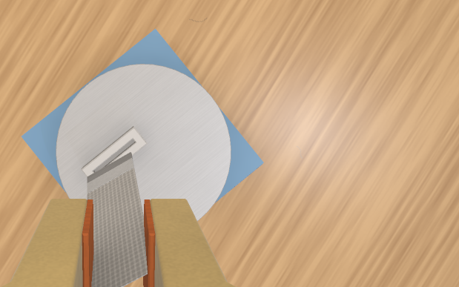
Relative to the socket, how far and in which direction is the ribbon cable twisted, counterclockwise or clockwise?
It's twisted 7° clockwise.

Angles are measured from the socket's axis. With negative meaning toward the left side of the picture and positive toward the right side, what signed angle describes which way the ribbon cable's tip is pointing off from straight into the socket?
-3°

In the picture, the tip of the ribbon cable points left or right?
left

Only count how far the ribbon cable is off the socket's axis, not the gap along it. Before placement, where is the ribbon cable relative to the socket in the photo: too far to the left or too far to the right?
It's too far to the left.

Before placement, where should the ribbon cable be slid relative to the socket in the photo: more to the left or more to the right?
It should be slid more to the right.

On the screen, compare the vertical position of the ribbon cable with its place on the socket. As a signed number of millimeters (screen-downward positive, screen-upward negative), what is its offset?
+1.4 mm

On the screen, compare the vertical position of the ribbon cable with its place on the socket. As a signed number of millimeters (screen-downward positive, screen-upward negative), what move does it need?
-1.4 mm

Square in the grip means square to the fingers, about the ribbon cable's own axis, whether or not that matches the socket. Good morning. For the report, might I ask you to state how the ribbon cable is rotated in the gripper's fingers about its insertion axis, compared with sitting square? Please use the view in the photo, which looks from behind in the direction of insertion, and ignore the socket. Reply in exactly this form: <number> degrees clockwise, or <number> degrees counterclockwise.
31 degrees counterclockwise

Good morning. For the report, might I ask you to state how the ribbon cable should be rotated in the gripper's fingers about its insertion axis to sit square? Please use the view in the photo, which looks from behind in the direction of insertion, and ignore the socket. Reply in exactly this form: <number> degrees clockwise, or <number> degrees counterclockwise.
31 degrees clockwise

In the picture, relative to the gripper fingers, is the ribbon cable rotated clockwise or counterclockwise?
It's rotated counterclockwise.

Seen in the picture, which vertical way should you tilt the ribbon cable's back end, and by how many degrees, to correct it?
Up, 22°

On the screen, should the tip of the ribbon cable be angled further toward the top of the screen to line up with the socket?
No
